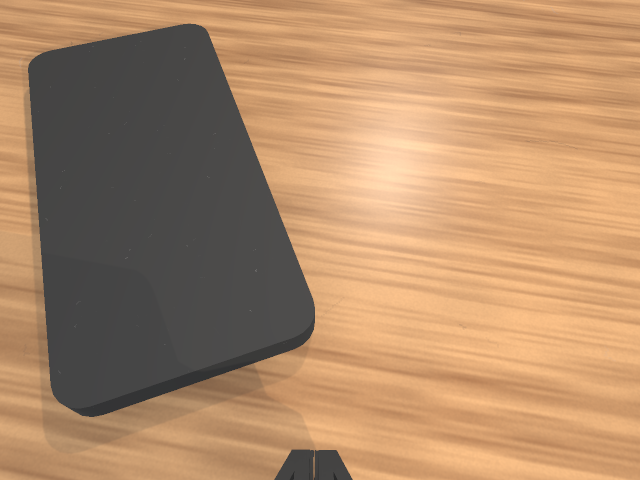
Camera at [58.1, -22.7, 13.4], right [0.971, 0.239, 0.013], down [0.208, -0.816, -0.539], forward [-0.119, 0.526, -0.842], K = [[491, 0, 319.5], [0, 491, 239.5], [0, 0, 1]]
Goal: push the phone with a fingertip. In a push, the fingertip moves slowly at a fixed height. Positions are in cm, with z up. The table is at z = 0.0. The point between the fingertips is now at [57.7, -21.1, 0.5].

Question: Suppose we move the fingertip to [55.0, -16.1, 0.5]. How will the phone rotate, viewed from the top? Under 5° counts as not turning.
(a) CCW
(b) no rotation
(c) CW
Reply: a
